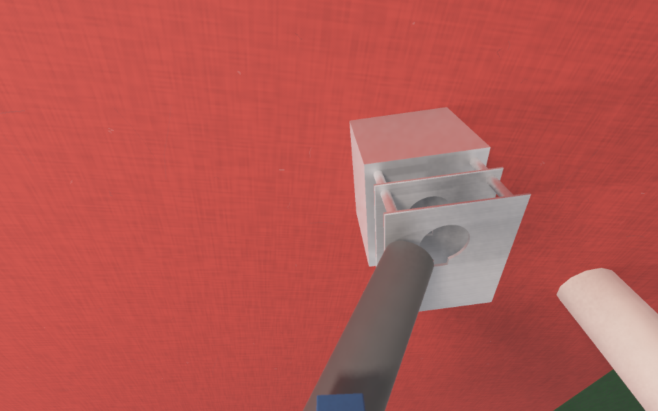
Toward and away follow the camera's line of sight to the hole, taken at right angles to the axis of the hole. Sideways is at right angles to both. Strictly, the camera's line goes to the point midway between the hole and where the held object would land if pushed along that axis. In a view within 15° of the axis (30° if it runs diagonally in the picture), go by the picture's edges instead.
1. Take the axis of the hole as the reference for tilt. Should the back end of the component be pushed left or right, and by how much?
Right, 31°
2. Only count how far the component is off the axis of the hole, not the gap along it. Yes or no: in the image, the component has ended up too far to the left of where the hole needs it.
Yes
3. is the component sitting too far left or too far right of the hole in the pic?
too far left
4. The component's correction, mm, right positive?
18.1 mm
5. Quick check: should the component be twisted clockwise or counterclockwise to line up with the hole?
counterclockwise
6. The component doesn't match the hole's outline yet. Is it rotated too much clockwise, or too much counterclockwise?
It's rotated too much clockwise.
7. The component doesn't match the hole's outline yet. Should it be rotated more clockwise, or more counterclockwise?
It should be rotated more counterclockwise.
